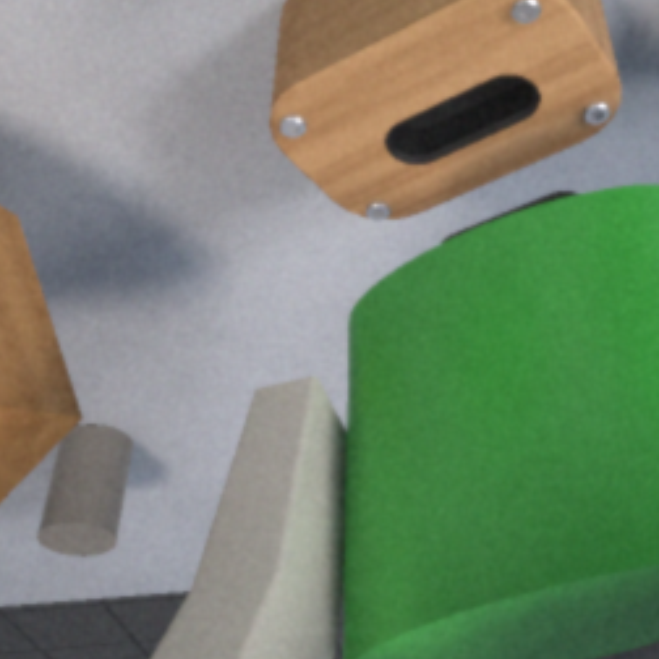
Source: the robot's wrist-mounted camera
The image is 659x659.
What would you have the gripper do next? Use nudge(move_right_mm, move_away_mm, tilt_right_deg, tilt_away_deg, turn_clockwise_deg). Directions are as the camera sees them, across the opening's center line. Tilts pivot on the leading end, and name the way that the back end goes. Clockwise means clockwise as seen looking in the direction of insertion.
nudge(-5.6, 2.6, 0, 0, -1)

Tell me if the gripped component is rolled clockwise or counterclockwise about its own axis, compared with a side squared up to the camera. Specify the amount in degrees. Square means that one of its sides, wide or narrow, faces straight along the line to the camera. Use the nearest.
23 degrees counterclockwise

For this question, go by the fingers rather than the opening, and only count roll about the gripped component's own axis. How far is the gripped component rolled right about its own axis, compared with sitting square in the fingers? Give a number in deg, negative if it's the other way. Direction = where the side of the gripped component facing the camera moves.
-12
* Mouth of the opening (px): (461, 121)
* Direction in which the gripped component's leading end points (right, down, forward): [-0.06, -0.73, 0.68]
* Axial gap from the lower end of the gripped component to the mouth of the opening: 24 mm
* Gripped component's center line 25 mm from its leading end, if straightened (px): (529, 389)
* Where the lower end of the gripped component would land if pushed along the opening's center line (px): (497, 105)
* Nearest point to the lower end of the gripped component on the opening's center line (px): (470, 243)
